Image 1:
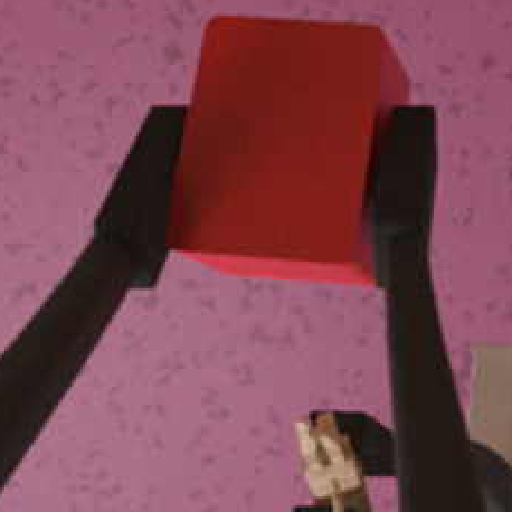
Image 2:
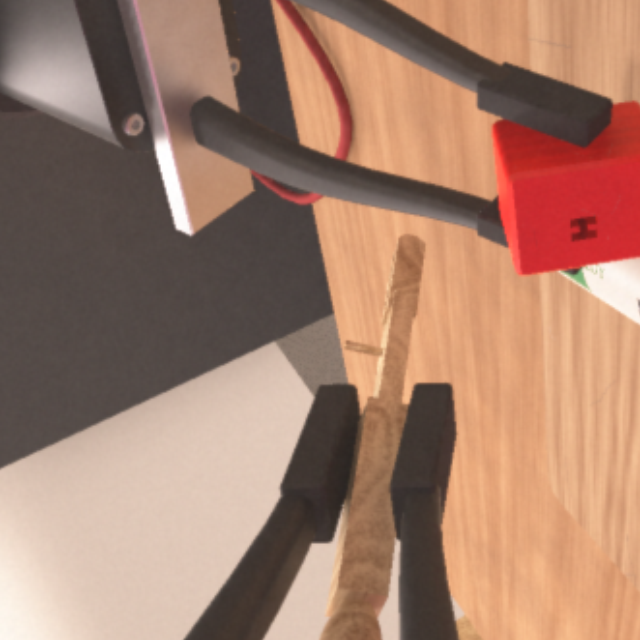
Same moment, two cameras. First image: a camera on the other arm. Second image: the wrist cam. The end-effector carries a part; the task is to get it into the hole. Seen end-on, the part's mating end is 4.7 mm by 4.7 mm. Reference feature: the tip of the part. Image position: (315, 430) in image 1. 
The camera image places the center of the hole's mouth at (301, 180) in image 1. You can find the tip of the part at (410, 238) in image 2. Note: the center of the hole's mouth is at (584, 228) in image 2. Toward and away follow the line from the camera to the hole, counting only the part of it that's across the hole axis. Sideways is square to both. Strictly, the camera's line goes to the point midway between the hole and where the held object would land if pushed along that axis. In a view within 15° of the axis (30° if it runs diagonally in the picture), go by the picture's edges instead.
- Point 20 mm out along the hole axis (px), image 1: (335, 209)
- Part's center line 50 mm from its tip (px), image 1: (341, 494)
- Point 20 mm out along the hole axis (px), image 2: (608, 296)
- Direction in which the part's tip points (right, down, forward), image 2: [0.00, -0.72, 0.69]
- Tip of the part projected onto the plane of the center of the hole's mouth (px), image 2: (409, 227)
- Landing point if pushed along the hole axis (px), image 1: (309, 429)
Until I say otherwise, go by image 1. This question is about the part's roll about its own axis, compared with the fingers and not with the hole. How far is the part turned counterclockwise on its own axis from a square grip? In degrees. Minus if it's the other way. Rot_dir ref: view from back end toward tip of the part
-21
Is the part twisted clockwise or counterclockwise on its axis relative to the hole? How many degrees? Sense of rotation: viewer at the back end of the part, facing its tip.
Clockwise, 22 degrees
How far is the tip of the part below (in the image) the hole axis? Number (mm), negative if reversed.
27
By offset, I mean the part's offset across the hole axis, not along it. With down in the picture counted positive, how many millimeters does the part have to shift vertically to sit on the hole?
-27 mm
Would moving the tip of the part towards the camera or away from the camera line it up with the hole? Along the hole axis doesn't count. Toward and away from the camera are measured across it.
Away
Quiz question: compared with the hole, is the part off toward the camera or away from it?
Toward it
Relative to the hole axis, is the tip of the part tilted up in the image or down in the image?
Up
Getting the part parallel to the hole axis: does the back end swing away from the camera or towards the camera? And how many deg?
Towards, 3 degrees
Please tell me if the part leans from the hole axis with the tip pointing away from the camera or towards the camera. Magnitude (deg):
Towards, 3 degrees
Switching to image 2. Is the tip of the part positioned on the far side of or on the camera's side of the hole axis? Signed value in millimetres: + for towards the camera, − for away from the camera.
9
